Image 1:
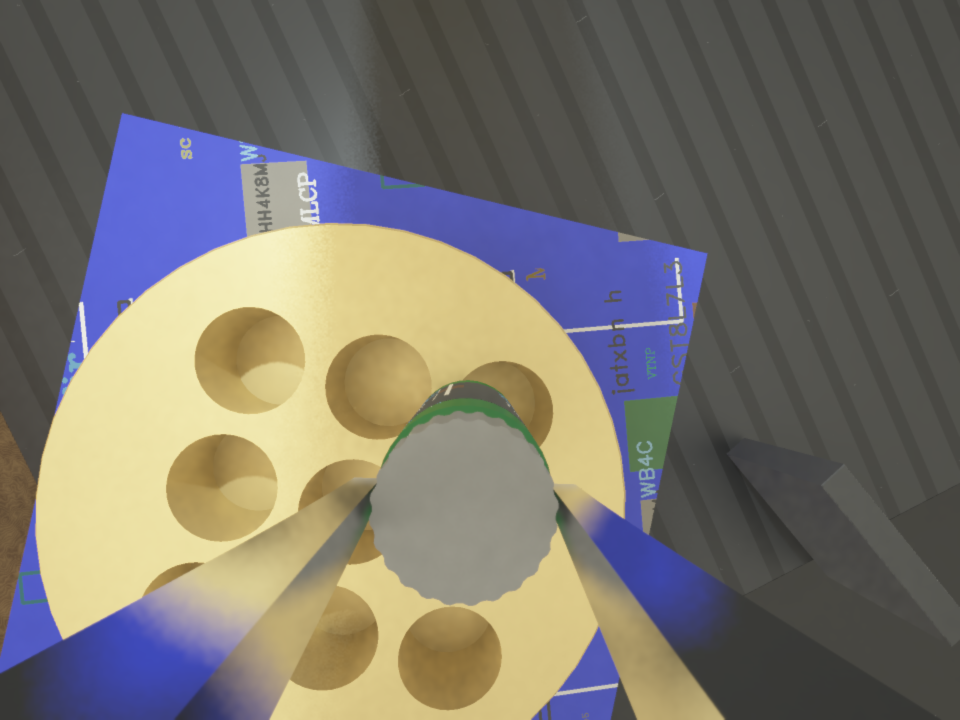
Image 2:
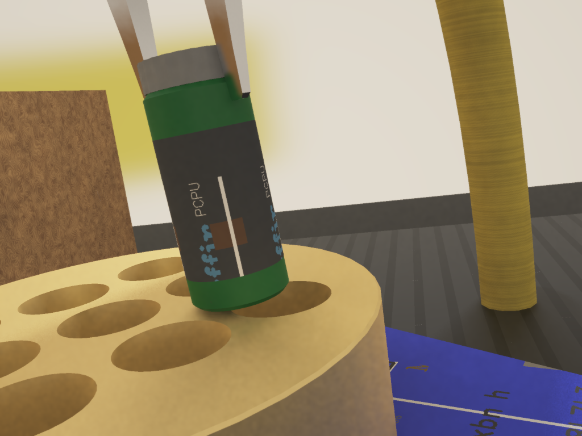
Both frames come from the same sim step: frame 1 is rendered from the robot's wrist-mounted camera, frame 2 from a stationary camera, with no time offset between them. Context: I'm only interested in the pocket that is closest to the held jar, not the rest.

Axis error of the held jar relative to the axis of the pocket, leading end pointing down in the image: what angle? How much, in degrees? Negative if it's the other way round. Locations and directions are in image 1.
-2
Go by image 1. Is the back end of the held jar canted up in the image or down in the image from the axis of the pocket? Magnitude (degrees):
Down, 2°
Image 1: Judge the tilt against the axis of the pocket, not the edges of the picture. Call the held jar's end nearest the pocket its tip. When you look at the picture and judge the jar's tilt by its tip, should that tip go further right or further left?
The tip should go further left.
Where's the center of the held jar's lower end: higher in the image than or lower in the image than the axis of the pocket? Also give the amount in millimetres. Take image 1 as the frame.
Lower, 7 mm
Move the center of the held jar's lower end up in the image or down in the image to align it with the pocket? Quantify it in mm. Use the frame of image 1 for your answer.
Up, 7 mm
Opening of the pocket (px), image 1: (502, 412)
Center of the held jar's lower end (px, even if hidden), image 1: (467, 430)
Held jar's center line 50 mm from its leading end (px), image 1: (466, 458)
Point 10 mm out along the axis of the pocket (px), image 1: (505, 415)
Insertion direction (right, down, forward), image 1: [-0.08, 0.00, 1.00]
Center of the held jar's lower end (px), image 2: (241, 294)
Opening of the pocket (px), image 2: (280, 297)
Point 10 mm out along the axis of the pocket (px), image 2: (276, 275)
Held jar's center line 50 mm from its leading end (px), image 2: (215, 180)
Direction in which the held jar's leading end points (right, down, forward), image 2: [0.20, 0.96, 0.18]
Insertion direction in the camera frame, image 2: [0.14, 0.97, 0.19]
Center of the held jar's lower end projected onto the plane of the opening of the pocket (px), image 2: (242, 300)
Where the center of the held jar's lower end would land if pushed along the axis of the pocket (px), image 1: (466, 429)
